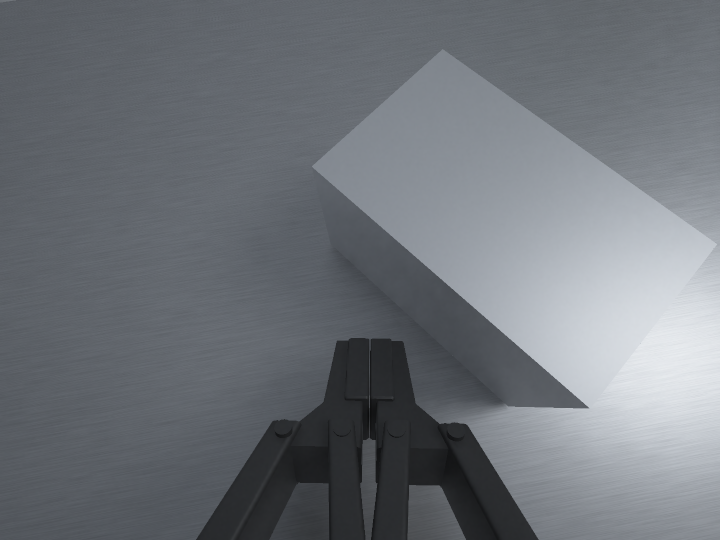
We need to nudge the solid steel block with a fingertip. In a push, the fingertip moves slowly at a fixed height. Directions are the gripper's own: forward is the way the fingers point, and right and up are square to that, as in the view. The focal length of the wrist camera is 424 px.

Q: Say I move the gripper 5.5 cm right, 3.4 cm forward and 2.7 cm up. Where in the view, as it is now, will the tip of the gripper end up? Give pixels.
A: (522, 239)

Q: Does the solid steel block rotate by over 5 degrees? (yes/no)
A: yes

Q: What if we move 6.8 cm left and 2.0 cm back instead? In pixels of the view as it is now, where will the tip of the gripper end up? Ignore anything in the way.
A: (143, 403)

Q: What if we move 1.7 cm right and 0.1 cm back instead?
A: (419, 362)
